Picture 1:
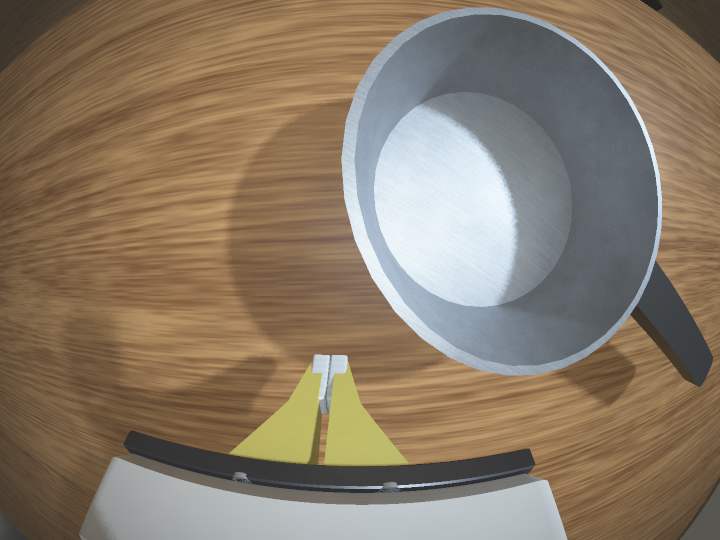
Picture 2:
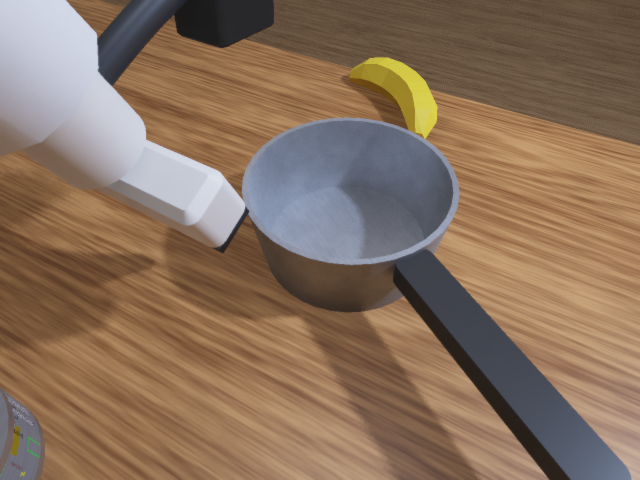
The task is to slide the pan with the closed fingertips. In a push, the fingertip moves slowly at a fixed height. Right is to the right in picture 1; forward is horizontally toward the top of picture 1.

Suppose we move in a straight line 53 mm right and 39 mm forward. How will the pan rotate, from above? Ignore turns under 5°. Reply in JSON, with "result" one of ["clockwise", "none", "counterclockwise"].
{"result": "none"}
